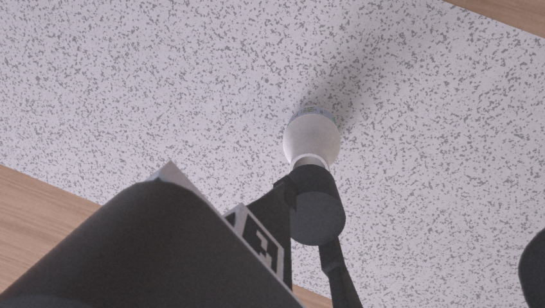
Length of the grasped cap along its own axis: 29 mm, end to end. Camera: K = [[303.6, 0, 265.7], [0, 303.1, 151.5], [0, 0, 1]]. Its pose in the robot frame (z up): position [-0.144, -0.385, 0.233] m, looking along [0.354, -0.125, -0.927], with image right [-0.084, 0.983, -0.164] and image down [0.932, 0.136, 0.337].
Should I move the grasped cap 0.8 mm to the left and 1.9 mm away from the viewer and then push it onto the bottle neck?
Not yet. That move goes the wrong way. Tilt the grasped cap's rear end 5° to the left, pivoting on its leading end. Shift the grasped cap 0.8 mm to the left and 1.9 mm toward the viewer. Then slide it straight on.

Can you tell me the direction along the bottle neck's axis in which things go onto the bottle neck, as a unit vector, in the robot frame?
[0.00, 0.00, -1.00]

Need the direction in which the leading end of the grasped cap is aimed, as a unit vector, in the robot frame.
[0.01, -0.09, -1.00]

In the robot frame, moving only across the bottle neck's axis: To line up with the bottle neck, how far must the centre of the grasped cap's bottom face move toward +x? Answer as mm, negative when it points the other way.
-1.9
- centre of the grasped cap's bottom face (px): (309, 187)
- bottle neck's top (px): (309, 171)
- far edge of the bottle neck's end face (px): (307, 188)
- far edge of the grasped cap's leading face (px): (307, 210)
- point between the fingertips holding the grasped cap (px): (306, 211)
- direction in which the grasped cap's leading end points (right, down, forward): [0.07, -0.34, 0.94]
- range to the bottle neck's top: 16.5 cm
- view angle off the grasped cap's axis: 27°
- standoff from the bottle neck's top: 15.5 mm
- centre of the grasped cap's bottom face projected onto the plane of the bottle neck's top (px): (310, 174)
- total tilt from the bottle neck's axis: 5°
